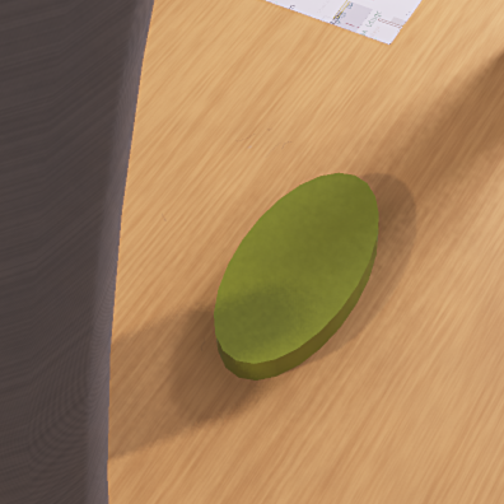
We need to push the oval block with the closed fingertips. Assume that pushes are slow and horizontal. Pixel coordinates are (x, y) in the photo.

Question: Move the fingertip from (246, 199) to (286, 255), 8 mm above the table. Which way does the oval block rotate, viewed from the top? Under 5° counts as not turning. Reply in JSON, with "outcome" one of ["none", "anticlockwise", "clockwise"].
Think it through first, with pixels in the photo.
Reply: In the photo, it goes mostly down.
The center of mass is at (299, 271).
The push's line passes through the center of mass.
Pushing down, through the center of mass, slides it with almost no turn.
Answer: {"outcome": "none"}
